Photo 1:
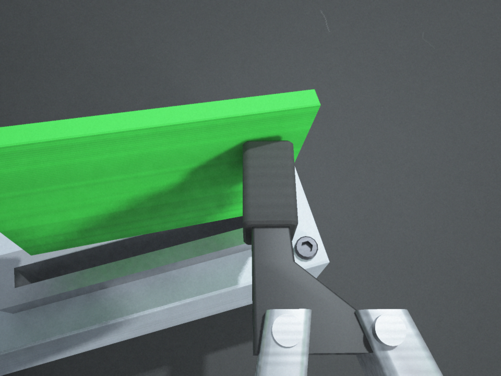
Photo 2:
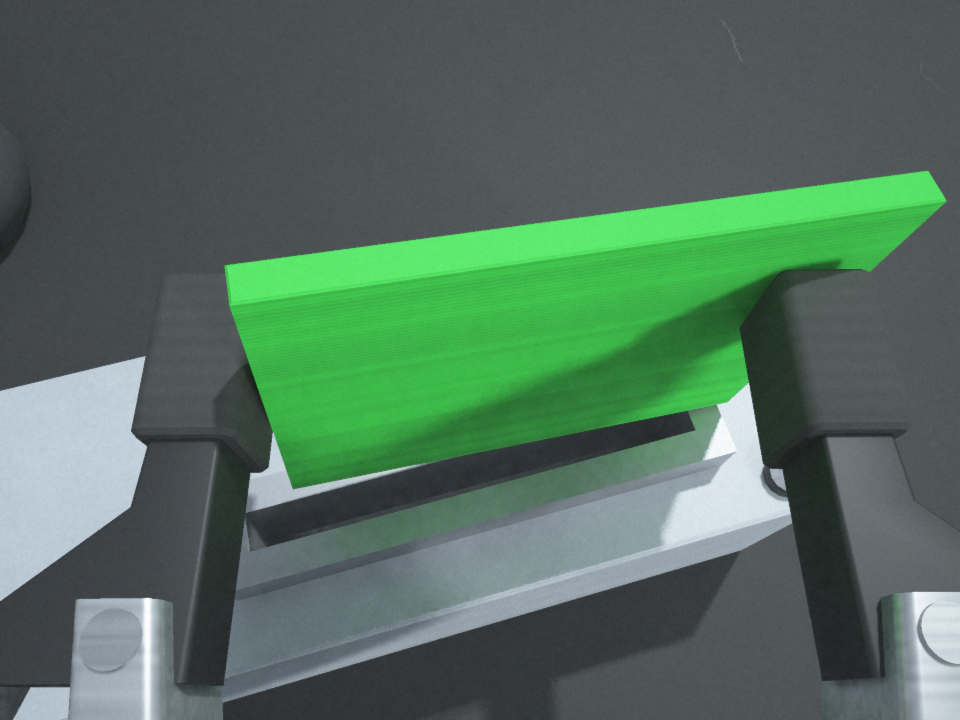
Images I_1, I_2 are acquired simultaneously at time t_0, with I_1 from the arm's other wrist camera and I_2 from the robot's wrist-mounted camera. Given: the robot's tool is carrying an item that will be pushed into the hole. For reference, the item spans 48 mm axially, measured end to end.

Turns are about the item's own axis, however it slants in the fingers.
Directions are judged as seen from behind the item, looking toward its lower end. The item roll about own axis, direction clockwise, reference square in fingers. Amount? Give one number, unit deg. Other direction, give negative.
-14

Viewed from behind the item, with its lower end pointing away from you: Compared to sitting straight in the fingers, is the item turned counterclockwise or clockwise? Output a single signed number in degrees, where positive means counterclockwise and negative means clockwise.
14
